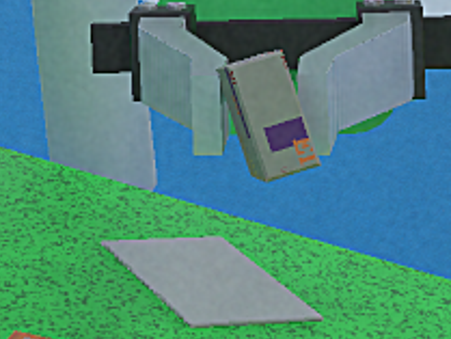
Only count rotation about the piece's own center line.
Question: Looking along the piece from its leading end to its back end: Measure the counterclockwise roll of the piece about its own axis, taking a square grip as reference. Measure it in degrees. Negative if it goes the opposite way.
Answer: 17.0
